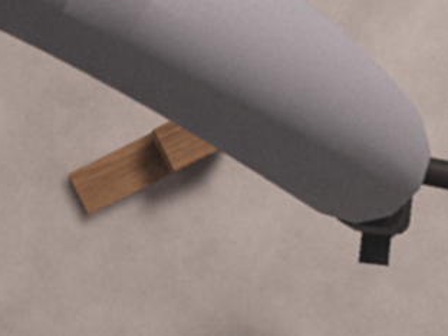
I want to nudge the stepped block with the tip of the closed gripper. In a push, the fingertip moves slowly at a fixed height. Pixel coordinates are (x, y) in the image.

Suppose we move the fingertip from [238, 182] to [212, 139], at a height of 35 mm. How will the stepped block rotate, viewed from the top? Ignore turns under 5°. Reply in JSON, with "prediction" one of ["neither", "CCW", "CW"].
{"prediction": "CCW"}
